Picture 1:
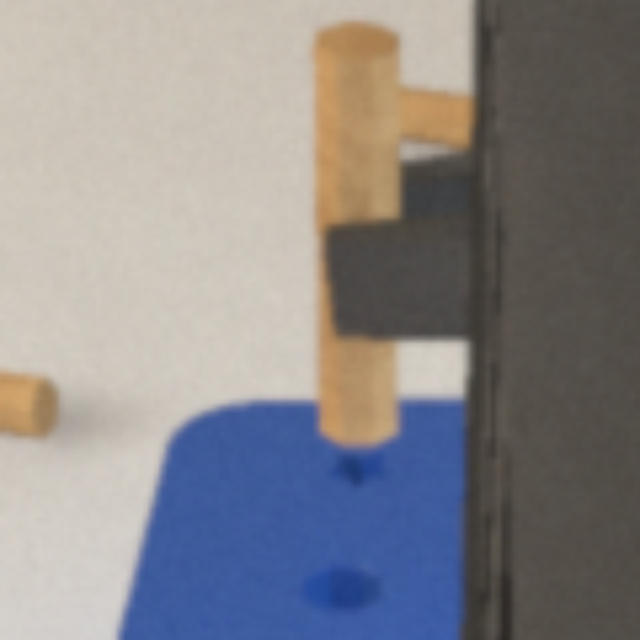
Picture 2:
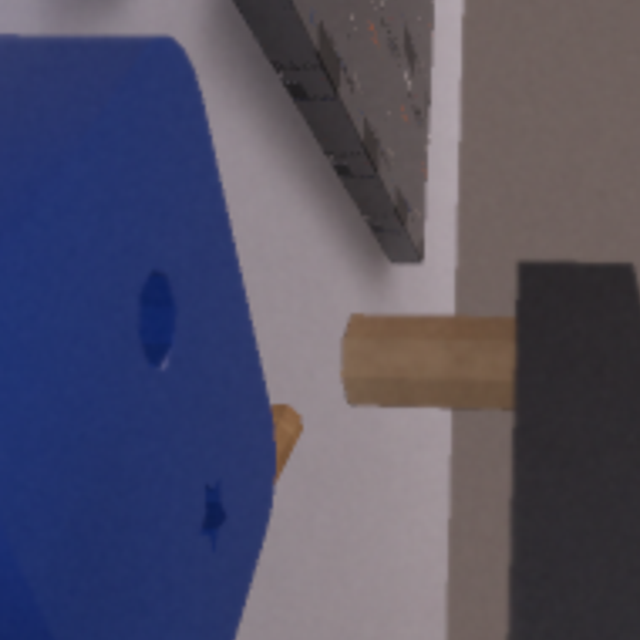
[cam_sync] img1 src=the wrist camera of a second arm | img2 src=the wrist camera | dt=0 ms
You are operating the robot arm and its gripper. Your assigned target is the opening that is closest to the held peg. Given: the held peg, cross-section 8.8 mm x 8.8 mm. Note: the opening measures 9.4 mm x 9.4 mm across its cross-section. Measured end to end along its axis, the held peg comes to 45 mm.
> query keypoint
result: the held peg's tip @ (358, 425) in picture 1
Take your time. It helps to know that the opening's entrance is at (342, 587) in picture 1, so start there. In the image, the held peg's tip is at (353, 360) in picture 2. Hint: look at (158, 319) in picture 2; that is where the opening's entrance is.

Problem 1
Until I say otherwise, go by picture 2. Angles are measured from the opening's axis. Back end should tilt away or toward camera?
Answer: away

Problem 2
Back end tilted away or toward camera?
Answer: toward
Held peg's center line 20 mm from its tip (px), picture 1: (357, 263)
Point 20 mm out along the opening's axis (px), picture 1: (331, 435)
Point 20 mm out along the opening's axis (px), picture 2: (357, 323)
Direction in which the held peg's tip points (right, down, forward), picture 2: [-0.99, -0.03, 0.14]
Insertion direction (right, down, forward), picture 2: [-1.00, -0.02, 0.06]
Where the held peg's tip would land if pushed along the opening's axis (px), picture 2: (155, 356)
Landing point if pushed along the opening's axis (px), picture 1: (368, 576)

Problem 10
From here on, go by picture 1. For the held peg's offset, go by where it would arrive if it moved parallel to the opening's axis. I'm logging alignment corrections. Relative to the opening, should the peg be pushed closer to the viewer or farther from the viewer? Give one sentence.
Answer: It should be pushed closer to the viewer.

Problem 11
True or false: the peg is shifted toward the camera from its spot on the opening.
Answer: False
